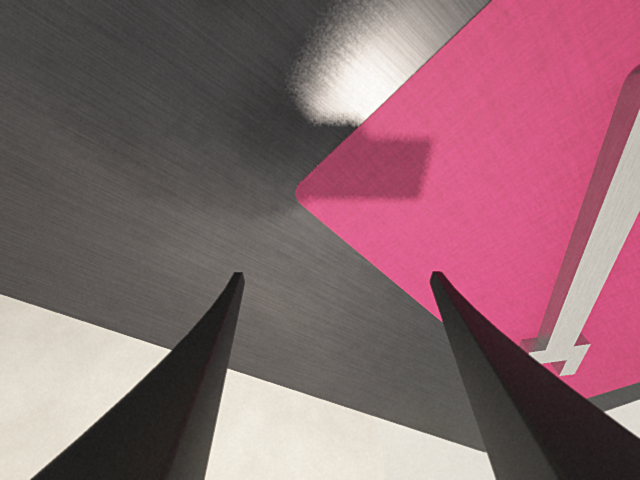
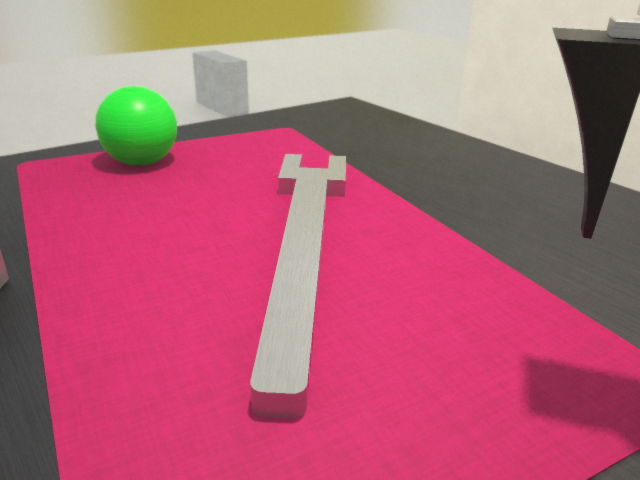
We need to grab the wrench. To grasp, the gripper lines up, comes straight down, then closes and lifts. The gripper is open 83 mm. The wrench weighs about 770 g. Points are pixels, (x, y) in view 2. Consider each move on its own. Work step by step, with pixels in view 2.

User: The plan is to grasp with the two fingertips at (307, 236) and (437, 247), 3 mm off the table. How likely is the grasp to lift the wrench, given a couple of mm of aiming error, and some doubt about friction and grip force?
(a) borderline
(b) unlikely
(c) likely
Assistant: Way in: a finger hits the wrench at (302, 223).
Answer: b

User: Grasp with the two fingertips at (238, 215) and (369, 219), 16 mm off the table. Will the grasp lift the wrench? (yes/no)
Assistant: Way in: clear.
Between the pads: nothing. They close 3 mm short of it.
Answer: no

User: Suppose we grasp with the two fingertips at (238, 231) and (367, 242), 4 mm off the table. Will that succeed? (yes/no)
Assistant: Way in: clear.
The fingers overlap it by 9 mm from their tips.
Width at the pads: 23 mm
Once gripped, the pads press on it about 5° from head-on.
Weight: about 770 g
Center of mass: (304, 231), 2 mm horizontally from the middle of where it's gripped
The pads can hold that.
Answer: yes

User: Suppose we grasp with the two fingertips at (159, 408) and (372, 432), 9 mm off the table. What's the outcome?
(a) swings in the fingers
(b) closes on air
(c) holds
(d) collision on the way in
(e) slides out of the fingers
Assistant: Way in: clear.
Between the pads: nothing. They close 6 mm to the side of it.
Answer: b

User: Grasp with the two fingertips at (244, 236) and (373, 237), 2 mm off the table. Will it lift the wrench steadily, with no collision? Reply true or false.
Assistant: Way in: clear.
The fingers overlap it by 11 mm from their tips.
Width at the pads: 23 mm
Once gripped, the pads press on it head-on.
Weight: about 770 g
Center of mass: (304, 231), 1 mm horizontally from the middle of where it's gripped
The pads can hold that.
Answer: true

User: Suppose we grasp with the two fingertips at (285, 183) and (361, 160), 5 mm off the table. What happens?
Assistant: Way in: a finger hits the wrench at (287, 173).
Answer: A finger hits the wrench on the way in.

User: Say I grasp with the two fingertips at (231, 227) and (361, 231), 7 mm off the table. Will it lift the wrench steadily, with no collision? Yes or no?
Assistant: Way in: clear.
The fingers overlap it by 6 mm from their tips.
Width at the pads: 22 mm
Once gripped, the pads press on it head-on.
Weight: about 770 g
Center of mass: (304, 231), 1 mm horizontally from the middle of where it's gripped
The pads can hold that.
Answer: Yes

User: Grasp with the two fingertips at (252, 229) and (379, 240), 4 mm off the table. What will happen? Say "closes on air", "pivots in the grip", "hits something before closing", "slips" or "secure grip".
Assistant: Way in: clear.
The fingers overlap it by 9 mm from their tips.
Width at the pads: 23 mm
Once gripped, the pads press on it about 5° from head-on.
Weight: about 770 g
Center of mass: (304, 231), 2 mm horizontally from the middle of where it's gripped
The pads can hold that.
Answer: secure grip
